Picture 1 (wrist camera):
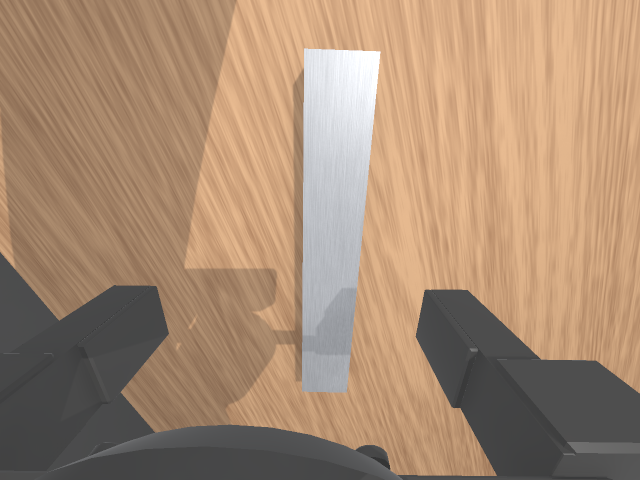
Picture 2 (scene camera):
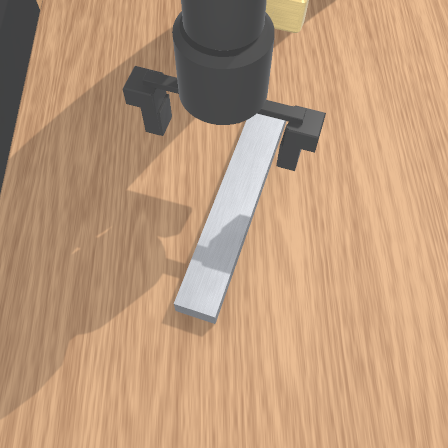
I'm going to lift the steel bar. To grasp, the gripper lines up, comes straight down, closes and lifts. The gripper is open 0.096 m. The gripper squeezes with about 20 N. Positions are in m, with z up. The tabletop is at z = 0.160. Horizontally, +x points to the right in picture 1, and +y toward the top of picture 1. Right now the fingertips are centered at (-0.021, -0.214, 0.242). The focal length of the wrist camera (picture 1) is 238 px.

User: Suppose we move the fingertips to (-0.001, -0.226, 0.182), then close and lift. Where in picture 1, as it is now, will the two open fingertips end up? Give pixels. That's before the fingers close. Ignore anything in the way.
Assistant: (258, 267) and (411, 269)

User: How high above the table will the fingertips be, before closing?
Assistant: 0.022 m

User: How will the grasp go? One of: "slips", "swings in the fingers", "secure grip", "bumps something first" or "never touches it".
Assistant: never touches it

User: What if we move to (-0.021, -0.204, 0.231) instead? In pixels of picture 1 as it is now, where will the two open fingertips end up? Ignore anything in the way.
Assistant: (175, 272) and (412, 275)

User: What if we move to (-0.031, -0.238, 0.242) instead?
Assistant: (152, 359) and (385, 362)

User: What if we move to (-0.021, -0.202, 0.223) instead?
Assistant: (185, 259) and (405, 262)

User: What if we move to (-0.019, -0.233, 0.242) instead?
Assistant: (180, 350) and (417, 353)

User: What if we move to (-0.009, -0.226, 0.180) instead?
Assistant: (246, 265) and (396, 267)

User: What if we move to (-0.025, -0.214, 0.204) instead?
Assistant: (202, 264) and (383, 266)

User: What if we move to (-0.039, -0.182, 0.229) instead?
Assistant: (119, 219) and (369, 223)

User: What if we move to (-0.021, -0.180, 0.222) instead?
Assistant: (175, 209) and (411, 212)
